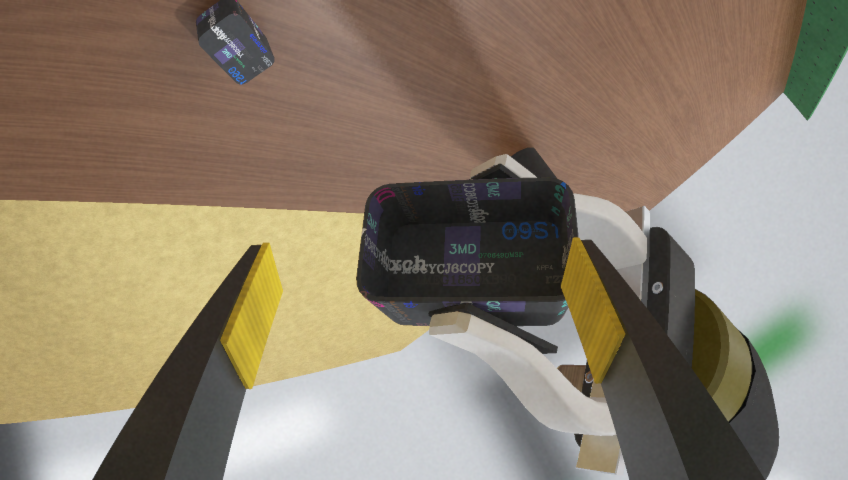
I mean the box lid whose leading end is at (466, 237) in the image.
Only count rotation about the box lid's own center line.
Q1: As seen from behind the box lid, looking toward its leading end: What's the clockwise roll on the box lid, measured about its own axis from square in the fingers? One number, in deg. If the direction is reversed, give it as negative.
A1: 11
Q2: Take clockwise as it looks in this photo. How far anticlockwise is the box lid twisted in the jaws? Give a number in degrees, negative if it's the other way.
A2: 11
